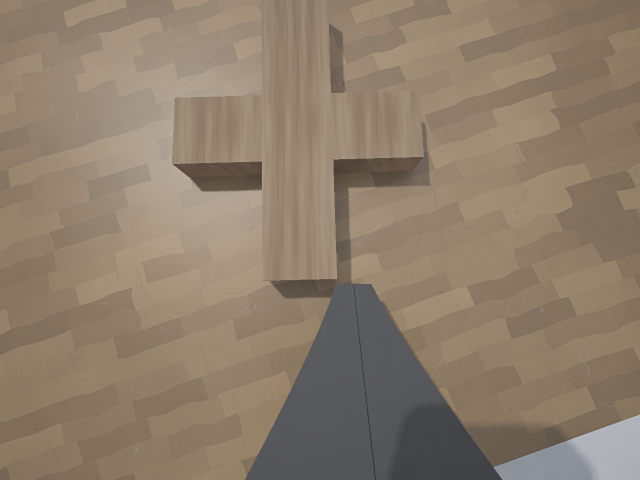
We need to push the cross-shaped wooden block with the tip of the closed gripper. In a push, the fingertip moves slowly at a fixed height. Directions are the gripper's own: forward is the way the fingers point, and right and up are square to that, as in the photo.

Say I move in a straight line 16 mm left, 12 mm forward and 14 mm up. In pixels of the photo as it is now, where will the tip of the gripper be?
[314, 246]

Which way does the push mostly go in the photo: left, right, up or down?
up

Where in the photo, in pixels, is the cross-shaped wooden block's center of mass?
[298, 135]

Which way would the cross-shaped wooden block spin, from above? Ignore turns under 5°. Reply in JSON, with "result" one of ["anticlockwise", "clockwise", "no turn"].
{"result": "clockwise"}

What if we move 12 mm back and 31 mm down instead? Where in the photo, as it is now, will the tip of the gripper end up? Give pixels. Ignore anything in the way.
[349, 365]
